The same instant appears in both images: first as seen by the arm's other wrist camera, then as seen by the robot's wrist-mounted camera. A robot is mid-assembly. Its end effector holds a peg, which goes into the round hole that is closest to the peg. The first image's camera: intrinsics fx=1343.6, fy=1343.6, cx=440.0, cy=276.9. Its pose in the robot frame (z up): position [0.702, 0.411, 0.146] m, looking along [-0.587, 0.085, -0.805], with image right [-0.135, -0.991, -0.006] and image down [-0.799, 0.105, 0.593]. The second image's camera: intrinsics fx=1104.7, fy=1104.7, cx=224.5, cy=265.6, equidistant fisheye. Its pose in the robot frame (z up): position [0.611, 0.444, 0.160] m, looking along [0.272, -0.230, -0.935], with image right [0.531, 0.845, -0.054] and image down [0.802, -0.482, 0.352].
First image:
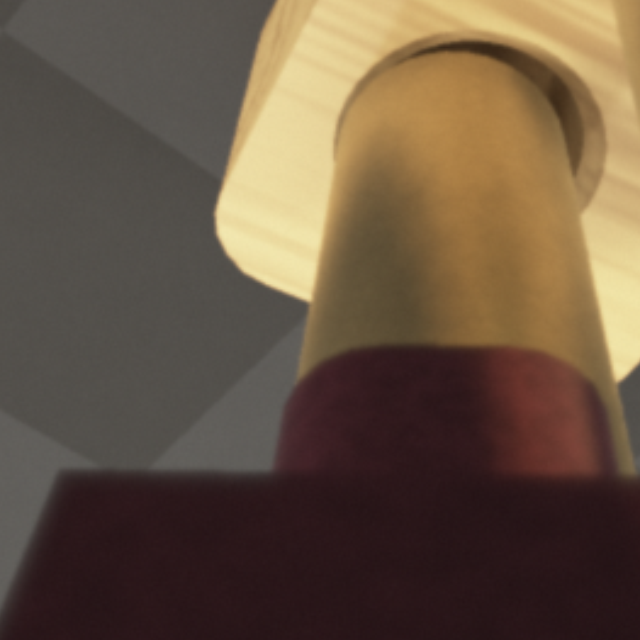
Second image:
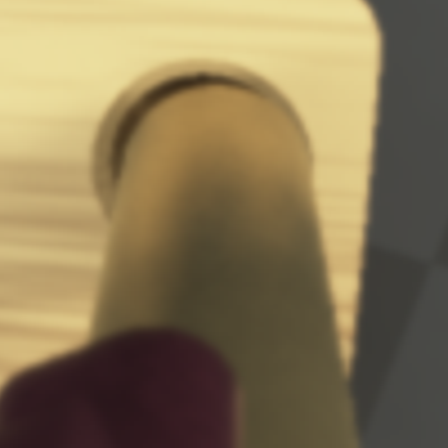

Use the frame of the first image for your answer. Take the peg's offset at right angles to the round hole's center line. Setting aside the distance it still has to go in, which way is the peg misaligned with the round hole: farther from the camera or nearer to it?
Nearer
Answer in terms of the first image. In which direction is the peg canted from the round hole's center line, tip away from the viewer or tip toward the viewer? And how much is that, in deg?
away, 8°
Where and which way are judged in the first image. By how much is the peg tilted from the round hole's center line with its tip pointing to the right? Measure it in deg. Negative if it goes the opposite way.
0
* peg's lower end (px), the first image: [451, 161]
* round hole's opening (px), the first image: [469, 154]
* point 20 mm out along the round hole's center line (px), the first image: [472, 278]
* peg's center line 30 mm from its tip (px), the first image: [454, 321]
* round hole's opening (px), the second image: [201, 168]
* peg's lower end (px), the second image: [216, 174]
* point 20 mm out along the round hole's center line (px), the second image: [186, 222]
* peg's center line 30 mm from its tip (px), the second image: [214, 306]
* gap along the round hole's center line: 2 mm
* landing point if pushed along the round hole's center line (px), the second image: [218, 168]
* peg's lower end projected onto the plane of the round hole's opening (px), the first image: [451, 147]
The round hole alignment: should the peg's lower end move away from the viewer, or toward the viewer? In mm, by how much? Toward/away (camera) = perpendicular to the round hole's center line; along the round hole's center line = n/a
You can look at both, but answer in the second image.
away, 1 mm
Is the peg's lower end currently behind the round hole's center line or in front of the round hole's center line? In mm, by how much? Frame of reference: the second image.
in front, 1 mm
